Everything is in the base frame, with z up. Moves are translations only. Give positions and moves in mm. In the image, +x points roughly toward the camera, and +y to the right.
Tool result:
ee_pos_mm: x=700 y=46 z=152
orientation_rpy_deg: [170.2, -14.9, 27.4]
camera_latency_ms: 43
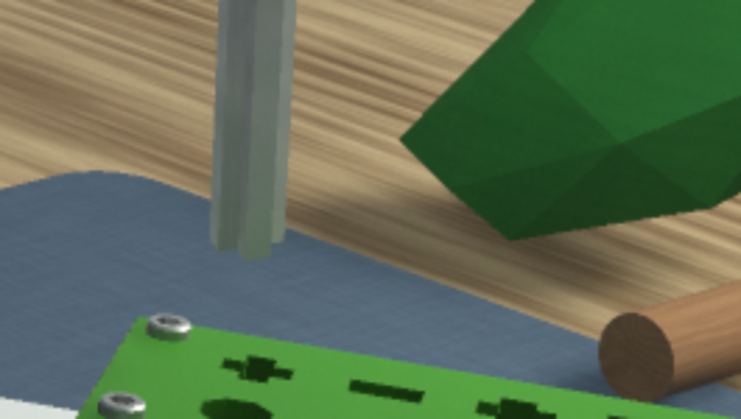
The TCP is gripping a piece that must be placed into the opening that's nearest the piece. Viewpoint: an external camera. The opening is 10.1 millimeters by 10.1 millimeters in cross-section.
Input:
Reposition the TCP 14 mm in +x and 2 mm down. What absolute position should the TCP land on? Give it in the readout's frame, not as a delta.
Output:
x=714 y=46 z=150
